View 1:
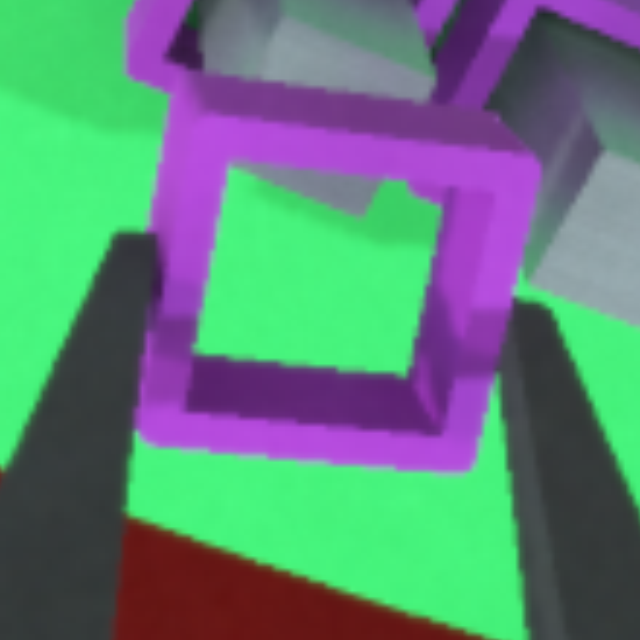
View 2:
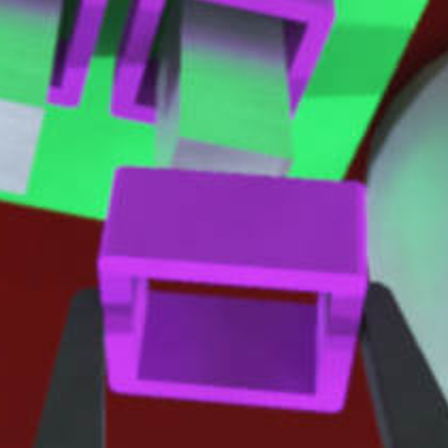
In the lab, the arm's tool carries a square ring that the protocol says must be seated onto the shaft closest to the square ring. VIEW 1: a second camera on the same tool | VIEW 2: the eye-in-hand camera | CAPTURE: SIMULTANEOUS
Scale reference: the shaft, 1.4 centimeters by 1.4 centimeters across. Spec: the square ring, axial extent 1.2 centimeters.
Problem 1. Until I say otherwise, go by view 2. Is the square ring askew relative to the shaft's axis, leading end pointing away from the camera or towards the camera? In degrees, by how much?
towards, 7 degrees
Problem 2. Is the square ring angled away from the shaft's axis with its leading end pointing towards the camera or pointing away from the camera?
towards
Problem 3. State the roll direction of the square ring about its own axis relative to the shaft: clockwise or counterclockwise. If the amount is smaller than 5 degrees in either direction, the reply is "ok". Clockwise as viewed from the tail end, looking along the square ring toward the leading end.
counterclockwise
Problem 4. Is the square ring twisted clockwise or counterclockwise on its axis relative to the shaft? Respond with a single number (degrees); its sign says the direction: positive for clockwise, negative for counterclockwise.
-14
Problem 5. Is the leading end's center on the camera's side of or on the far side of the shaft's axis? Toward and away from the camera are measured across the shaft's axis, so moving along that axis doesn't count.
camera's side
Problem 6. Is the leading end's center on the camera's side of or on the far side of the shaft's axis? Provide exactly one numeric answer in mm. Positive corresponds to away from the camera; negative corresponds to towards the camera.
-5
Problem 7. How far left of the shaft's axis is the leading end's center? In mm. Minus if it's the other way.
-1
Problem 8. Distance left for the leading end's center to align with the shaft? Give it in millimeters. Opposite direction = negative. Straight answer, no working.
1
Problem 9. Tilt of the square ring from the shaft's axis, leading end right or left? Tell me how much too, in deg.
right, 5 degrees
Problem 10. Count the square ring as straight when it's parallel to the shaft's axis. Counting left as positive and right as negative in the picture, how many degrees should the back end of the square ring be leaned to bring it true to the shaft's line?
-5°
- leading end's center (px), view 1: (309, 247)
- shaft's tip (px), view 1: (323, 119)
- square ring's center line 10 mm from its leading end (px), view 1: (335, 294)
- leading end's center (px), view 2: (235, 247)
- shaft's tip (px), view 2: (220, 190)
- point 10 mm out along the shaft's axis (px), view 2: (221, 250)
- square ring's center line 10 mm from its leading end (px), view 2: (229, 324)
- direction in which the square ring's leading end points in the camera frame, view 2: [0.12, -0.75, 0.66]
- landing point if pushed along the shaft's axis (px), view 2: (232, 160)
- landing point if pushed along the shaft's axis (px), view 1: (296, 169)
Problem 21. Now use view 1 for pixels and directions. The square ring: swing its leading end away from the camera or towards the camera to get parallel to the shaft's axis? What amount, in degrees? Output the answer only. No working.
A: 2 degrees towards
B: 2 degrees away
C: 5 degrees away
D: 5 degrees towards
D
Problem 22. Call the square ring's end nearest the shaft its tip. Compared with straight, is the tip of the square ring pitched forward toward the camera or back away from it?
The tip is pitched back away from the camera.
